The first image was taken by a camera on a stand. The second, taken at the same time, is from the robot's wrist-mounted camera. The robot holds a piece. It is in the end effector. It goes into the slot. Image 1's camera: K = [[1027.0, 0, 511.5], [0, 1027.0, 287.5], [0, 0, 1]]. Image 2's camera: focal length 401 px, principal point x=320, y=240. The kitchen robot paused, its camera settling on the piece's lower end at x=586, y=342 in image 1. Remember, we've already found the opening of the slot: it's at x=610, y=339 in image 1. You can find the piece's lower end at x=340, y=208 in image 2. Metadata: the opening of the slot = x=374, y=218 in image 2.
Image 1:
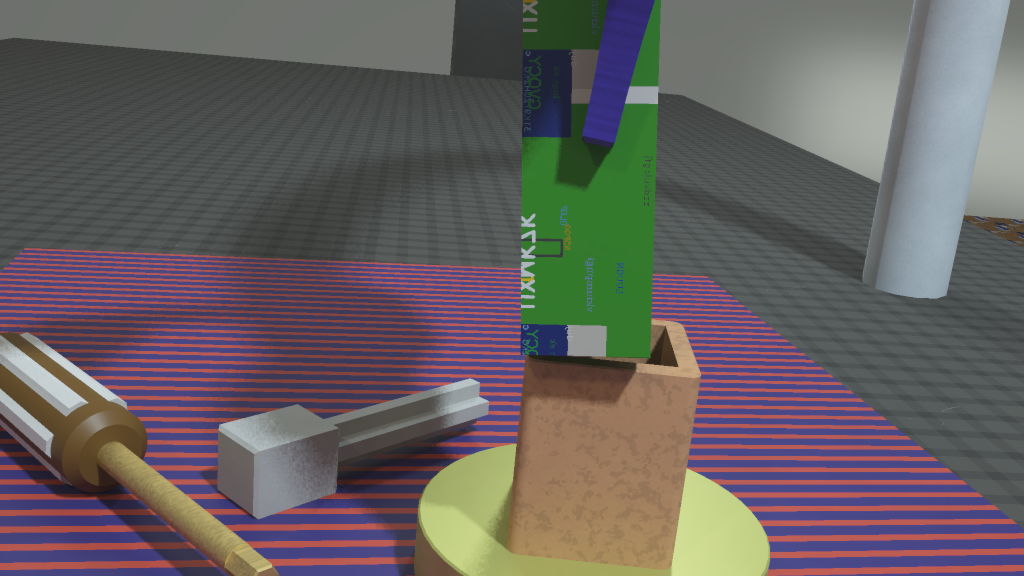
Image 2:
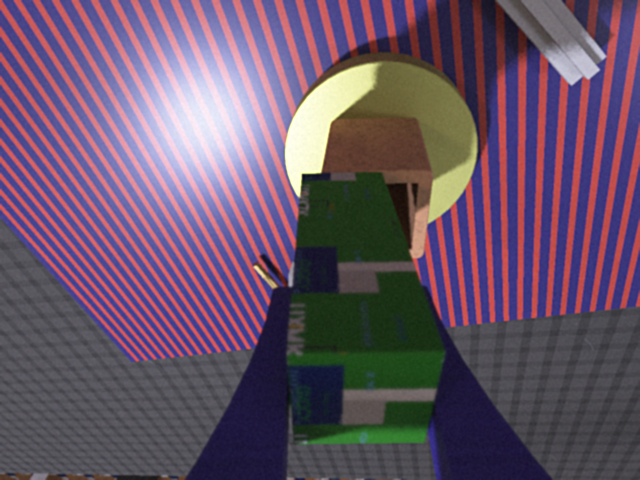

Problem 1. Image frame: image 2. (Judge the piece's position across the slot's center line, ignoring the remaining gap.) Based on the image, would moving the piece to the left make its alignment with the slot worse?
Yes
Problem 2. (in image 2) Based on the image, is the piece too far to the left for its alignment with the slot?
Yes
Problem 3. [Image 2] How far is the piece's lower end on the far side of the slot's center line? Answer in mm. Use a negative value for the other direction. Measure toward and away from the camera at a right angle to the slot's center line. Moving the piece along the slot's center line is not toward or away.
-6
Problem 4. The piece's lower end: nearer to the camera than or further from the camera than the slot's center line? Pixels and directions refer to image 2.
Nearer
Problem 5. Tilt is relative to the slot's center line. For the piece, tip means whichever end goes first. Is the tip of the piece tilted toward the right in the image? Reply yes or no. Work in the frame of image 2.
no
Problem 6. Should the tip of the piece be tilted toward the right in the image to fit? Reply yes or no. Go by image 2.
yes
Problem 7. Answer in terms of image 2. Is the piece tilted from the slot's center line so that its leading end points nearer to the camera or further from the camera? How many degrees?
Further, 5 degrees
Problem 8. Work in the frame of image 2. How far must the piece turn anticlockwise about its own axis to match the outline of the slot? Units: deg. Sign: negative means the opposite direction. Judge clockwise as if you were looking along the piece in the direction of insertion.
+3
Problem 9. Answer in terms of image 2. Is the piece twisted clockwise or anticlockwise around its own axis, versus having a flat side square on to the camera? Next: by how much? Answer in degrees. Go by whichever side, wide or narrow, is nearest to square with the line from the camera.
Clockwise, 7 degrees
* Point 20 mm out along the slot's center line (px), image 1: x=620, y=255
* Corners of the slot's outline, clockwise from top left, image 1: x=548, y=314, x=665, y=326, x=678, y=367, x=547, y=353
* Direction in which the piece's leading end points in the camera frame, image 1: [-0.01, 0.98, 0.18]
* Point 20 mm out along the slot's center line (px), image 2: x=375, y=253
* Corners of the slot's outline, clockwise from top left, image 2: x=333, y=183, x=418, y=183, x=411, y=249, x=336, y=248
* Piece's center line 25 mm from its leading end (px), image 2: x=345, y=247
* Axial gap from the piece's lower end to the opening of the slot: 3 mm
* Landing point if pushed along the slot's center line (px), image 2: x=341, y=203
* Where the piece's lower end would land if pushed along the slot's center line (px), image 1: x=584, y=353
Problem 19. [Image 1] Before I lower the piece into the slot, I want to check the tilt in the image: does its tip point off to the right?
Yes
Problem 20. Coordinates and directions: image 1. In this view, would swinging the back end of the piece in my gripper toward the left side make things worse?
Yes
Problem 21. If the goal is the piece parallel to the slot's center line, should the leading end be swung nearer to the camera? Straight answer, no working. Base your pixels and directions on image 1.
No
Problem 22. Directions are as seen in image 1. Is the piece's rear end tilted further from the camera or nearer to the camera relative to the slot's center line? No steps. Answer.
Further
